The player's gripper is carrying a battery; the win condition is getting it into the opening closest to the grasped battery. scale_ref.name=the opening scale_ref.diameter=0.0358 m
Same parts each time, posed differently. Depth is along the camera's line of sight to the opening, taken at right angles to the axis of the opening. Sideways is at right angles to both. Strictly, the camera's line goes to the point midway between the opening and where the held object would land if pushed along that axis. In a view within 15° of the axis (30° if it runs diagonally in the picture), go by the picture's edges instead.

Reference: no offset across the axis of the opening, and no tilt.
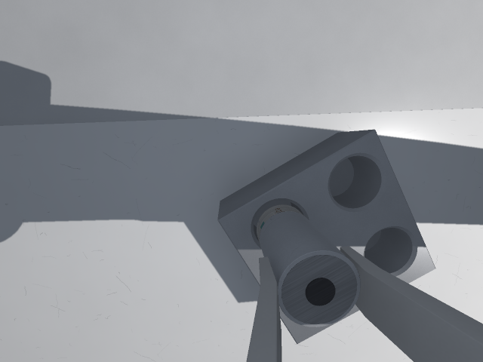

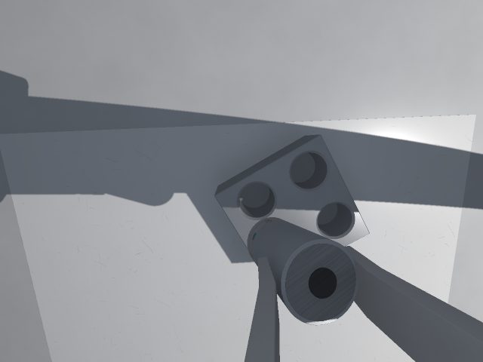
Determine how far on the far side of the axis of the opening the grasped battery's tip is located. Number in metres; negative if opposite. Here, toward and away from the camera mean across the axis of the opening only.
0.0078
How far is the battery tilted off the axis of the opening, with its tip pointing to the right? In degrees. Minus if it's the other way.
-12
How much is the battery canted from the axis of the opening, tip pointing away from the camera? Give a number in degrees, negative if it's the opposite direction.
8
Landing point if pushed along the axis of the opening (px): [259, 208]
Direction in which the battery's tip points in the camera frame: [-0.18, 0.02, 0.98]
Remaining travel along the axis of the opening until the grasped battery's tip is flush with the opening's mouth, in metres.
Hard to tell at this size: roughly 0.0610 to 0.0830 m. A closer look would help.
